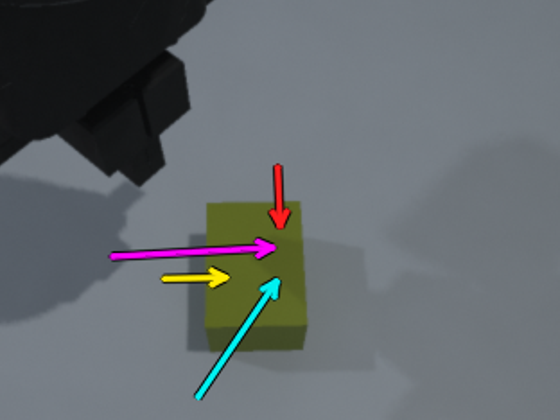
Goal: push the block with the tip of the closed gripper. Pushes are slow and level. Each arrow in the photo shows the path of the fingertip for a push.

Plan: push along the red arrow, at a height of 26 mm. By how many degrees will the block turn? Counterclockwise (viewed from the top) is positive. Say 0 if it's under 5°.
-18

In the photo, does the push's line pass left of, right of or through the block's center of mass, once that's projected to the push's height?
Right of it

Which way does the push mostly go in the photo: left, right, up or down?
down
